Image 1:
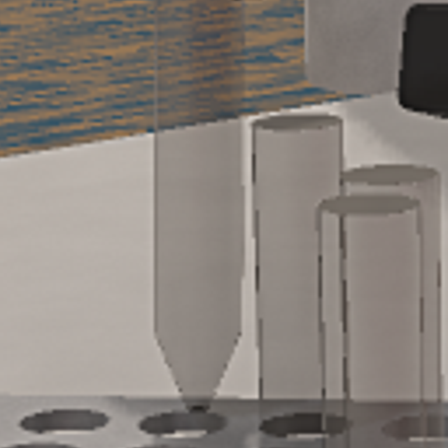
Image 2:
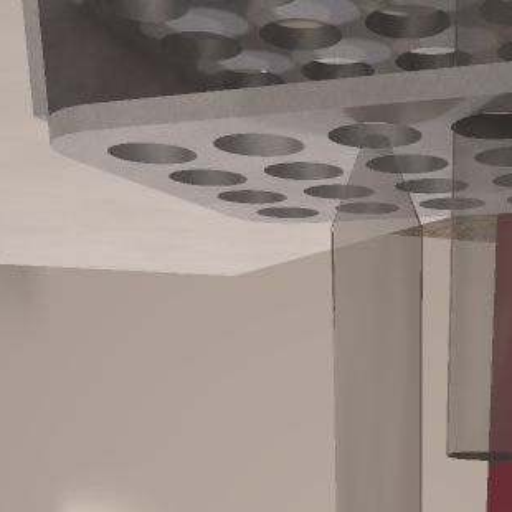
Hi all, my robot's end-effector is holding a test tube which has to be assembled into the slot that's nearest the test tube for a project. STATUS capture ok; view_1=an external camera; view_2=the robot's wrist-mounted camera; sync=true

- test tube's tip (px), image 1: (197, 408)
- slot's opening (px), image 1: (183, 423)
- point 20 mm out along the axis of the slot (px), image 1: (179, 309)
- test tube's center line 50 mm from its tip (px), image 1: (198, 116)
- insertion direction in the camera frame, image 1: [0.05, 0.95, 0.29]
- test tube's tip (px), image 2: (375, 138)
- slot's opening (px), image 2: (374, 136)
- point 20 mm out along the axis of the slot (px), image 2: (375, 266)
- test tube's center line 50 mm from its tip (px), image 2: (378, 454)
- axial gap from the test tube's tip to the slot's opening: 1.4 mm
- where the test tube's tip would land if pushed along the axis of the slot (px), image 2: (375, 128)
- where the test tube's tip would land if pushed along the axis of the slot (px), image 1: (197, 416)
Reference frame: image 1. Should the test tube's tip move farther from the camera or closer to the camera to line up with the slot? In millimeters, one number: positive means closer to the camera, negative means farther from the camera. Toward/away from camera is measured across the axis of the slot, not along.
4.0
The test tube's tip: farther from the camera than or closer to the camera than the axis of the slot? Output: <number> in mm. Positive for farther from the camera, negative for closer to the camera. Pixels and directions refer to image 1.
4.0
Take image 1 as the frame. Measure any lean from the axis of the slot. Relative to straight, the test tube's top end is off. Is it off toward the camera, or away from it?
away
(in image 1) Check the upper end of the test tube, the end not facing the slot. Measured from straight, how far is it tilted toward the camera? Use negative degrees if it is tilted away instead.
-3°
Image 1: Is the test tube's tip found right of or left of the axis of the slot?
right
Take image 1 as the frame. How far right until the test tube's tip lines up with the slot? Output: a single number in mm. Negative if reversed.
-2.4
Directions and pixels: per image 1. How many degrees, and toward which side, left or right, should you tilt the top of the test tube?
2 degrees, left
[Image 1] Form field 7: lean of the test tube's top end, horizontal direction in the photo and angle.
Right, 2°
